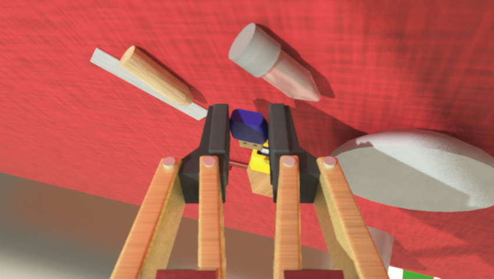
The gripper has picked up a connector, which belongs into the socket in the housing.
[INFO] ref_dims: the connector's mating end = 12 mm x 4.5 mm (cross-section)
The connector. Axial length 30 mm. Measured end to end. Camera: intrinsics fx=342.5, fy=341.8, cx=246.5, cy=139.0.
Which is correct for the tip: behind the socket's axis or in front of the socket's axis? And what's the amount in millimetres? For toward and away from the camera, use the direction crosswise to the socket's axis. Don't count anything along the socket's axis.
in front, 2.1 mm
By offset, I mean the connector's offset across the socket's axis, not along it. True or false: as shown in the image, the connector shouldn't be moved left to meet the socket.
True
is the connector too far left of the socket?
yes
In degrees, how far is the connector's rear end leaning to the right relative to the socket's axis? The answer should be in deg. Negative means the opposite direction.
0
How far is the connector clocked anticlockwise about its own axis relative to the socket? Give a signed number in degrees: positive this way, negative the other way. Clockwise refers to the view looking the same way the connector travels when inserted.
0
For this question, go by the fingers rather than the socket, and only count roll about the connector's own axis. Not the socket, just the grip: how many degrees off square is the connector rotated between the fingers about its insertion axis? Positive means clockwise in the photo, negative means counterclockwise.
15°
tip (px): x=252, y=145
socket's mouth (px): x=268, y=151
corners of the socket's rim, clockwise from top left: x=259, y=145, x=280, y=150, x=278, y=158, x=256, y=153
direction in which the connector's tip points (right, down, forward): [0.09, 0.43, 0.90]
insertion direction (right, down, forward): [0.09, 0.43, 0.90]
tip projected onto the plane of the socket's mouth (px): x=254, y=157
